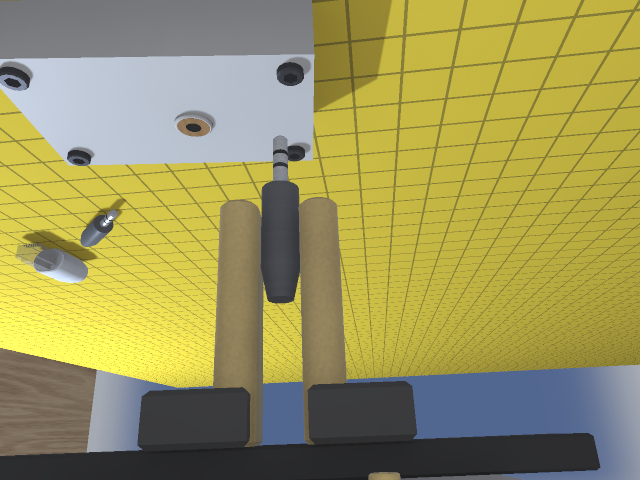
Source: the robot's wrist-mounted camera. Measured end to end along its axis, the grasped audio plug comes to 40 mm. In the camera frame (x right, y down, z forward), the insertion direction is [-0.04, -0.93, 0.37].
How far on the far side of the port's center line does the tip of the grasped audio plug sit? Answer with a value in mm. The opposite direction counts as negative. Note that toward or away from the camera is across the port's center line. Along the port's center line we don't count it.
-13.7
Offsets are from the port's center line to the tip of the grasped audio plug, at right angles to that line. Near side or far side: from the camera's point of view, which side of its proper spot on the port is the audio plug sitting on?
Near side
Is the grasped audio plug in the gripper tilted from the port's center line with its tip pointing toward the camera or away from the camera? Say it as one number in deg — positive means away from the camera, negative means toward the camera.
1.8
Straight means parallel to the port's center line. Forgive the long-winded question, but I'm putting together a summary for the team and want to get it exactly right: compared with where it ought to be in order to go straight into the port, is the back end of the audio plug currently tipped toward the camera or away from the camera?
Toward
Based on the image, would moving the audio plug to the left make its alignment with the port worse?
No
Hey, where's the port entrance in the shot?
(193, 127)
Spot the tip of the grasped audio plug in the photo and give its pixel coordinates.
(280, 138)
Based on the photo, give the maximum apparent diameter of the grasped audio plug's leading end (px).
10 px
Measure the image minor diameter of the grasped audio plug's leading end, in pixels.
6 px
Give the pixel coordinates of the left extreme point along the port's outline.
(185, 127)
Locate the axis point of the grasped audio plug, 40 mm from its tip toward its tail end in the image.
(280, 299)
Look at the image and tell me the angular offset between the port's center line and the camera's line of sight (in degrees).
56.3 degrees
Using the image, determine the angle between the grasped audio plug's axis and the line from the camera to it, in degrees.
55.0 degrees
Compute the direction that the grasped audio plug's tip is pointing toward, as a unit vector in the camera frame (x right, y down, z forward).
[-0.03, -0.92, 0.40]
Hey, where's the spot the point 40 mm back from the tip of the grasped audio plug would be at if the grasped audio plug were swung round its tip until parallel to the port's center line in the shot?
(281, 301)
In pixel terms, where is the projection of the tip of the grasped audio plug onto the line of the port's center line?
(191, 162)
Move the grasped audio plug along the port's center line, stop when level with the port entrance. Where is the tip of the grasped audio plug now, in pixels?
(279, 101)
